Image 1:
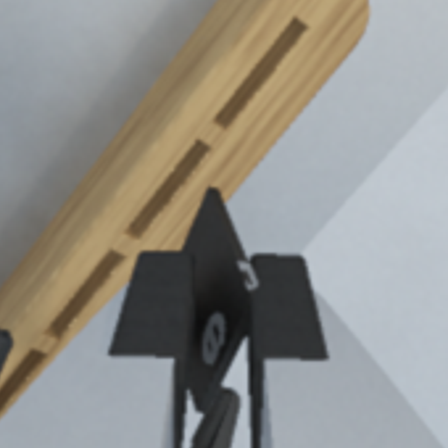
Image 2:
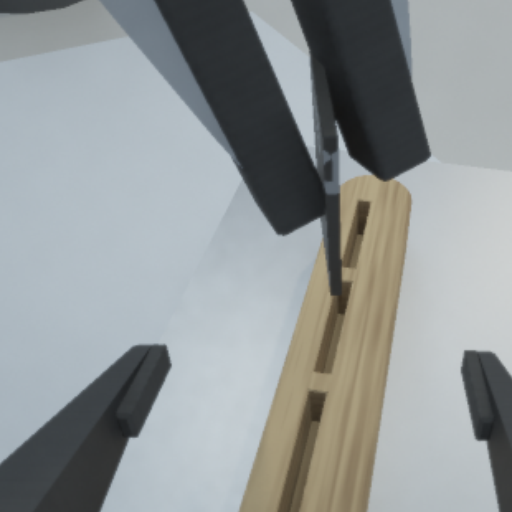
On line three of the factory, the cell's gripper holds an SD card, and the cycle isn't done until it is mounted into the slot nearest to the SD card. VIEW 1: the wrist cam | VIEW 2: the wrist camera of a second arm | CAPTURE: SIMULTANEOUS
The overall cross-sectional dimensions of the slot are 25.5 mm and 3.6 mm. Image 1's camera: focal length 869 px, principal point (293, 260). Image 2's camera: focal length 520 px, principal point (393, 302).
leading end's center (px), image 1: (189, 241)
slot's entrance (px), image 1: (166, 191)
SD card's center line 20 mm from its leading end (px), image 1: (212, 310)
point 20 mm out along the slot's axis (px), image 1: (186, 248)
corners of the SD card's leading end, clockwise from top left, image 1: (207, 185), (218, 187), (172, 292), (162, 291)
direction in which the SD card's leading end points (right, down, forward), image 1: [-0.28, -0.59, 0.76]
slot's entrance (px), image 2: (334, 323)
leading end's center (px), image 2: (329, 248)
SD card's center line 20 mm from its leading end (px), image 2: (325, 159)
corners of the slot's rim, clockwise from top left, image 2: (337, 279), (352, 281), (331, 373), (313, 371)
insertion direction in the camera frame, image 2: [-0.06, 0.64, 0.76]
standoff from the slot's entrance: 20.7 mm
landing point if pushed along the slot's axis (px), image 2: (332, 316)
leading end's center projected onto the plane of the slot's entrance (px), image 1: (169, 183)
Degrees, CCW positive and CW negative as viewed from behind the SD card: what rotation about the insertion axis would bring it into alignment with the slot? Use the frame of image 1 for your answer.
-17°
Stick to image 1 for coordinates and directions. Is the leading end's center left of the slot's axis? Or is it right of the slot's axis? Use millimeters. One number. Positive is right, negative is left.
1.0
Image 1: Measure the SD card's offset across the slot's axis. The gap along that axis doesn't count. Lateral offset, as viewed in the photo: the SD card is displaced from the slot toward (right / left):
Right
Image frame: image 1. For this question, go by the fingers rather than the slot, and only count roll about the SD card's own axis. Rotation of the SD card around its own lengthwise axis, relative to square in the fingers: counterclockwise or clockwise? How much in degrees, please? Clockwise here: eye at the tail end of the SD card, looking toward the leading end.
20° clockwise
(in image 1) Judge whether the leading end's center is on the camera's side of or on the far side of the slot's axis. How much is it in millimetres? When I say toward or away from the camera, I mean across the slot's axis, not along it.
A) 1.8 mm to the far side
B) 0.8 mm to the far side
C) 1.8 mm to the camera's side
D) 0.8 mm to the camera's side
C
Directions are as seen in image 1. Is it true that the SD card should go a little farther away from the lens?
Yes
